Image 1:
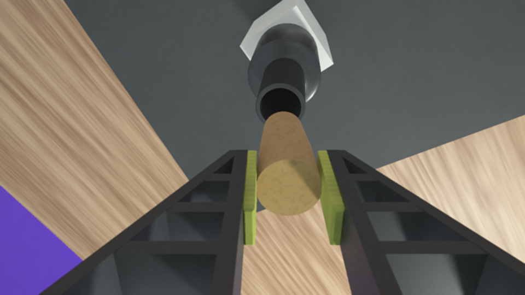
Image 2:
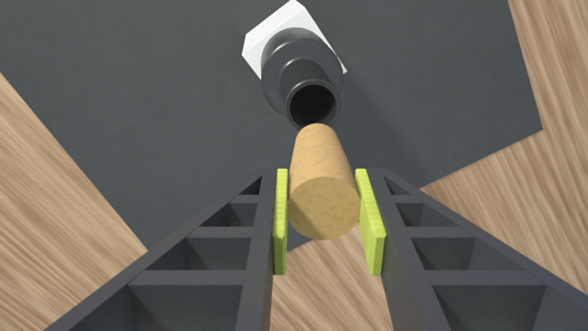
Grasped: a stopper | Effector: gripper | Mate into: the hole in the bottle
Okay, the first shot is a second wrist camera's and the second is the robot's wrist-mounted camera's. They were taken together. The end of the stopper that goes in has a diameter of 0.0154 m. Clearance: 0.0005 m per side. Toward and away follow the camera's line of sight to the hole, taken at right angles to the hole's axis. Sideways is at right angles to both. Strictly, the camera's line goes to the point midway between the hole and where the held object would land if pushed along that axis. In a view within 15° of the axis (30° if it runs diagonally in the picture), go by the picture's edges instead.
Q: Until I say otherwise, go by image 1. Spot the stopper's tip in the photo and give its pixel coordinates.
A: (282, 129)
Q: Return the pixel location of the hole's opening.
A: (280, 107)
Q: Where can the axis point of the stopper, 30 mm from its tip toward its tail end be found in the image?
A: (287, 176)
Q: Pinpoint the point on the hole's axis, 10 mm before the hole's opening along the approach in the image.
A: (279, 117)
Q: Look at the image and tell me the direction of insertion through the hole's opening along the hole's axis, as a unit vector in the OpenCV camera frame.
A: [0.08, -0.47, 0.88]
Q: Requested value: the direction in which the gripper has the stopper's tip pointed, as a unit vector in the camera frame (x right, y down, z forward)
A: [0.00, -0.44, 0.90]
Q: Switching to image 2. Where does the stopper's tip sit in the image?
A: (316, 143)
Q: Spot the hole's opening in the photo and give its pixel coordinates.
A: (313, 107)
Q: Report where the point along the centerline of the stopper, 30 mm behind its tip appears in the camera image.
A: (322, 195)
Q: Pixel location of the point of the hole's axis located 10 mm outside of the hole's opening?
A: (316, 116)
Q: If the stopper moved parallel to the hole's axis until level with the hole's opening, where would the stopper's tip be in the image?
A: (307, 116)
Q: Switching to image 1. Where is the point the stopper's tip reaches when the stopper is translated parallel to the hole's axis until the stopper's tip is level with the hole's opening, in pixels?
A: (285, 100)
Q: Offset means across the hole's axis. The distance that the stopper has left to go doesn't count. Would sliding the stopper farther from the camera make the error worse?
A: No
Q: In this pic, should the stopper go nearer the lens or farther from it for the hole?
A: Farther
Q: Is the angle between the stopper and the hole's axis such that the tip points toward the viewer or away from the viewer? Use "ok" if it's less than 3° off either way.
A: ok
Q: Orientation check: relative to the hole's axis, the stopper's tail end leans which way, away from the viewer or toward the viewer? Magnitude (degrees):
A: toward, 2°
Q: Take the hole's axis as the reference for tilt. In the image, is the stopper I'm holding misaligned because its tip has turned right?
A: No
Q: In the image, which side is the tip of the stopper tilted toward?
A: Left
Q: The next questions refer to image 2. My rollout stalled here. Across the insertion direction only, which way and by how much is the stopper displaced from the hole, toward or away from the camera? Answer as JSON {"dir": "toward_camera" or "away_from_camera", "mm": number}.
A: {"dir": "away_from_camera", "mm": 2}
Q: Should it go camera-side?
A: Yes.
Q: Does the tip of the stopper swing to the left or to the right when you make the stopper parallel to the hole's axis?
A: left
